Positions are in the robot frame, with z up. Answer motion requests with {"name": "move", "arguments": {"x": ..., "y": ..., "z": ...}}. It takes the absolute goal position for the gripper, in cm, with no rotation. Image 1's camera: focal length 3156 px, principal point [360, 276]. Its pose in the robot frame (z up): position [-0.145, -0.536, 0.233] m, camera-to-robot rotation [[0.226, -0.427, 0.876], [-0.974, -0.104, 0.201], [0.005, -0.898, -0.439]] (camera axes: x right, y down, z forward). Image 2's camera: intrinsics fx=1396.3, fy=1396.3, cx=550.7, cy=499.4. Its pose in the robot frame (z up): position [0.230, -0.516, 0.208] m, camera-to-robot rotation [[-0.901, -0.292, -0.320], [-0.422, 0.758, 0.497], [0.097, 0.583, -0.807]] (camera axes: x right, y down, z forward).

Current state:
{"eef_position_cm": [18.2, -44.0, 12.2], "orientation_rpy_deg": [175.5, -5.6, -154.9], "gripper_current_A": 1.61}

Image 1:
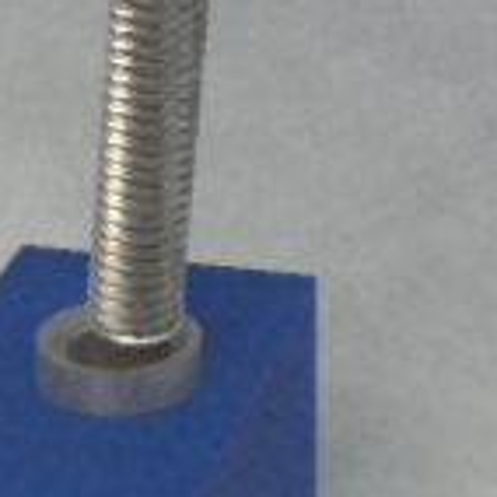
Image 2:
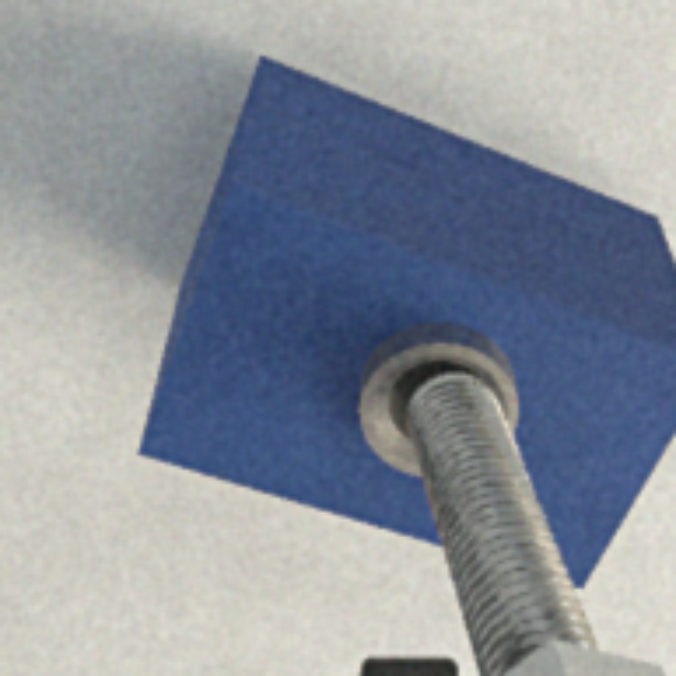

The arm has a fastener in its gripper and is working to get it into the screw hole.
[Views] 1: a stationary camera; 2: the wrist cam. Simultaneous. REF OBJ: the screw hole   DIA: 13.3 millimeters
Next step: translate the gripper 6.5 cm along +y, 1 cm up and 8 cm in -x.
{"name": "move", "arguments": {"x": 10.2, "y": -37.5, "z": 13.2}}
